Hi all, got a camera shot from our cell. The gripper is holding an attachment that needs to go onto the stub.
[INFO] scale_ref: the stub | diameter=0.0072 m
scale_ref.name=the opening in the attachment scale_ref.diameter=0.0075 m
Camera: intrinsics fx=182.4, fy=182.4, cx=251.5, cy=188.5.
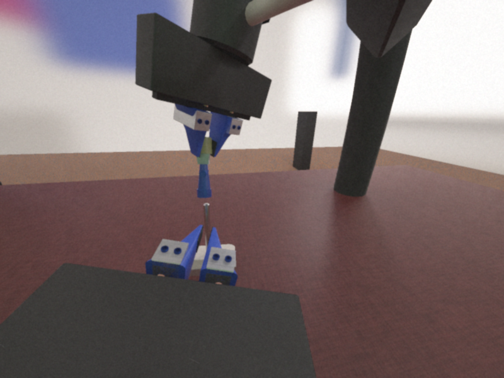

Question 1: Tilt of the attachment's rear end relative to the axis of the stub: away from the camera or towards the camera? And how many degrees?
1.5° away
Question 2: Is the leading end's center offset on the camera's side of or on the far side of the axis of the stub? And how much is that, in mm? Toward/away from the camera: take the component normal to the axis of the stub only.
Hard to tell from this view: probably between 10.0 mm to the camera's side and 10.0 mm to the far side. I'd look again from closer, or from another side.
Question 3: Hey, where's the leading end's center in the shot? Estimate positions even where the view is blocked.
(204, 196)
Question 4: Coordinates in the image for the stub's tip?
(206, 203)
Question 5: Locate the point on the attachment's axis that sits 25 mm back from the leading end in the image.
(203, 176)
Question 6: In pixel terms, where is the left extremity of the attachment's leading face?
(197, 197)
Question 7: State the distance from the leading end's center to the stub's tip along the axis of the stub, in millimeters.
7.3
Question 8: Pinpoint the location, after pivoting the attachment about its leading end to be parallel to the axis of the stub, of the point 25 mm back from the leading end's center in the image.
(203, 176)
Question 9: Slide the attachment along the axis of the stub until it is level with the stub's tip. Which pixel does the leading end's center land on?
(204, 202)
